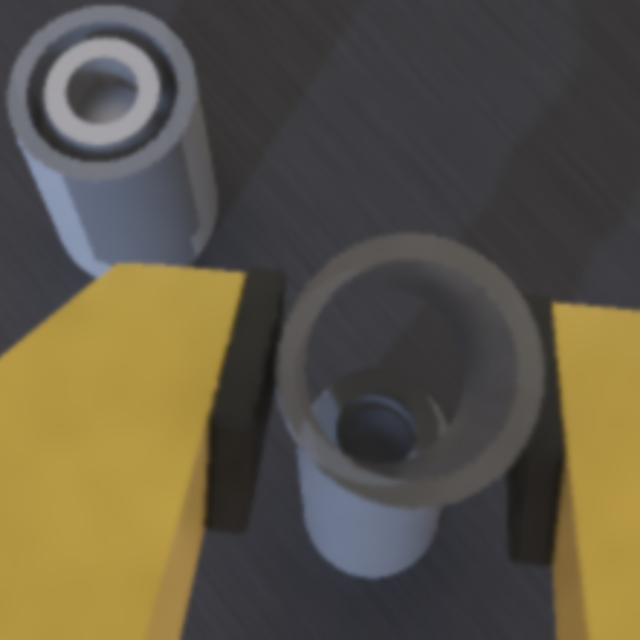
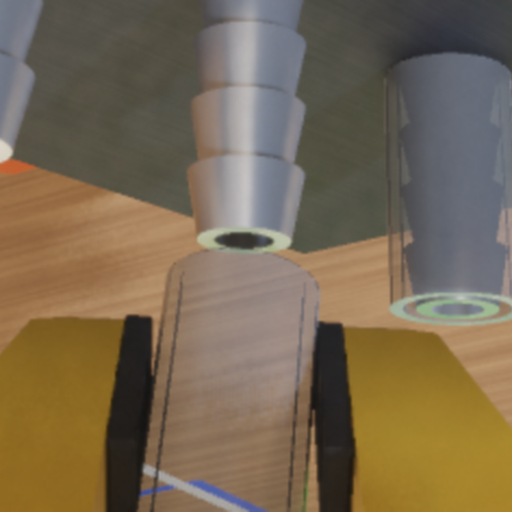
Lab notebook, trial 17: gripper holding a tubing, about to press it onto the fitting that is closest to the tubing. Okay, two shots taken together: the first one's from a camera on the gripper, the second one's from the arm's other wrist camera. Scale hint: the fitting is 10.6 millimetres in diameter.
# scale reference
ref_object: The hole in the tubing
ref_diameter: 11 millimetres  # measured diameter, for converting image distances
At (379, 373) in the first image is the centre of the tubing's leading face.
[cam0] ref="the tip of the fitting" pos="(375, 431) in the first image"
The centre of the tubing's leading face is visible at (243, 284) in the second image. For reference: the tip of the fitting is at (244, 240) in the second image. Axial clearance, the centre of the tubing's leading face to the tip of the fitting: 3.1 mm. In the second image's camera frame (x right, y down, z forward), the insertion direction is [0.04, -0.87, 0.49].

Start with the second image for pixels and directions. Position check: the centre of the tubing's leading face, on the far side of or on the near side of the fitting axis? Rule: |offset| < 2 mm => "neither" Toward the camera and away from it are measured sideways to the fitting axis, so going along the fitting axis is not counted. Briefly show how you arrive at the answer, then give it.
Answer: The second image: leading end at (243, 284), fitting at (244, 240)
The first image: leading end at (379, 373), fitting at (375, 431)
Let g be the gap along the axis, d the offset away from the second image's camera, and s the offset to the right in the second image
s ≈ 0.0 mm
In the second image it looks 3.7 mm out along the axis: 0.96 g + 0.27 d = 3.7
In the first image it looks 3.5 mm out along the axis: 0.22 g + 0.98 d + 0.02 s = 3.5
Solving: g = 3.0 mm, d = 2.9 mm
So: far side
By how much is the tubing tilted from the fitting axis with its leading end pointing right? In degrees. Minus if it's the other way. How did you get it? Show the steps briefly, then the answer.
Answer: Leading end at (243, 284)
10 mm back along its center line: (232, 394)
If it were straight, that would be at (239, 402)
The difference has a component of 8.1 px left
At about 11.91 px/mm, that's 8.1 / 11.91 = 0.7 mm
Its rear end leans asin(0.7 / 10) = 4° that way, so its leading end points right
So: 4
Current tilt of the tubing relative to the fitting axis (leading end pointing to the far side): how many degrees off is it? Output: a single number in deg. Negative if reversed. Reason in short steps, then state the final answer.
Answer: If it were straight, the tubing would be seen about 76° from end-on
It's seen about 63° from end-on
Its rear end leans 76 - 63 = 13° to the near side, so its leading end points to the far side
So: 13
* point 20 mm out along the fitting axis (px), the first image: (380, 349)
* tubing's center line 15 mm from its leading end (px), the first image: (397, 370)
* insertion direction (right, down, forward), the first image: [0.02, 0.50, 0.86]
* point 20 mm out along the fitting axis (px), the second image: (237, 486)
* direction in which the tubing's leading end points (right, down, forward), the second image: [0.10, -0.74, 0.67]
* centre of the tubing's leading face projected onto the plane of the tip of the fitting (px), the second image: (244, 250)
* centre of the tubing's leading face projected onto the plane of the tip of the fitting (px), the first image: (379, 385)
